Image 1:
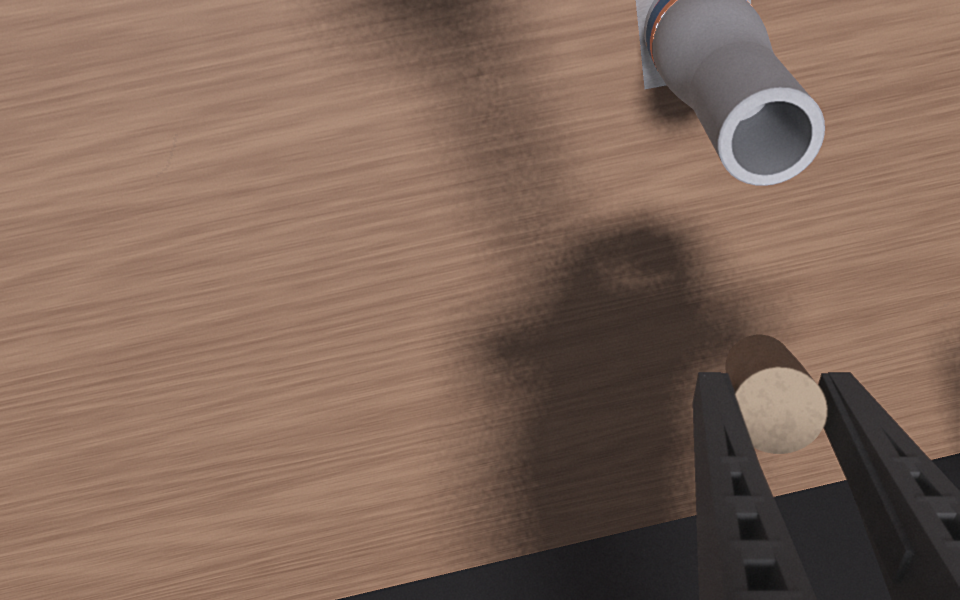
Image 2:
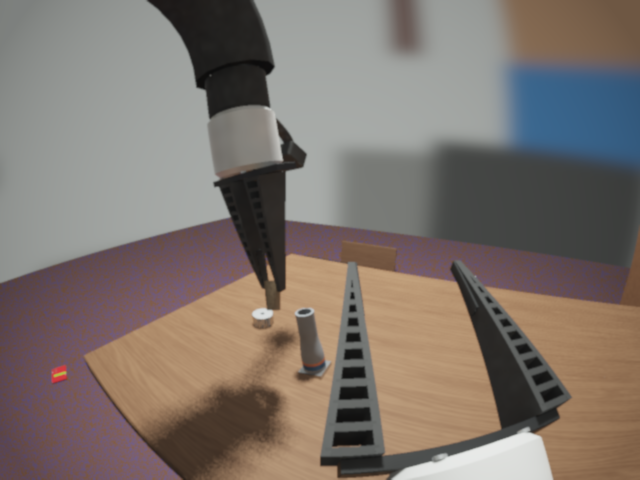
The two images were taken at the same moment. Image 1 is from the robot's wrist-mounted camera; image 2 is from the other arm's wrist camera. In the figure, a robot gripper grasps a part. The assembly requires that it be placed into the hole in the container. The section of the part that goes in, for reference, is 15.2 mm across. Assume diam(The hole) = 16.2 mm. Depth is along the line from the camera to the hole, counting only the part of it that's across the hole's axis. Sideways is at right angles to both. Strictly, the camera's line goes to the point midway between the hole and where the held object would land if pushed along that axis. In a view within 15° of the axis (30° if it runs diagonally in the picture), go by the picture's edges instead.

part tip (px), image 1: [758, 365]
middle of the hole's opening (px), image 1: [771, 139]
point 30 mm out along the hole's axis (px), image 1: [819, 208]
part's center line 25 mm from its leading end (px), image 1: [775, 404]
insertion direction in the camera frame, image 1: [0.00, -0.55, 0.83]
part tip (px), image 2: [273, 310]
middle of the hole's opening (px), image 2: [304, 311]
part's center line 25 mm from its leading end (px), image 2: [272, 284]
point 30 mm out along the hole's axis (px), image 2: [299, 286]
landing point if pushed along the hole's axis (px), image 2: [277, 328]
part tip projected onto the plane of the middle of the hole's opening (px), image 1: [734, 309]
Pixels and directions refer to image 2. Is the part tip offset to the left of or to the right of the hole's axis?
left
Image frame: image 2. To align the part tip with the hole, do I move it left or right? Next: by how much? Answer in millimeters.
right, 30.9 mm
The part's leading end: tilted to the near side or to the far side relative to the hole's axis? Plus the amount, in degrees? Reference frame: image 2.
near side, 22°
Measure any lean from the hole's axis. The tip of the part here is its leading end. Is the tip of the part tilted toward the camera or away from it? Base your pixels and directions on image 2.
toward
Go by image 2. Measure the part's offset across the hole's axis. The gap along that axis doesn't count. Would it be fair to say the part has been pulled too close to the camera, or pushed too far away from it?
pulled
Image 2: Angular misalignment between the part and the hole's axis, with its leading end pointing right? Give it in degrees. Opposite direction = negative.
-8
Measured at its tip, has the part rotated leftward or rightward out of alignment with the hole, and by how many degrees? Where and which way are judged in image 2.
Leftward, 8°
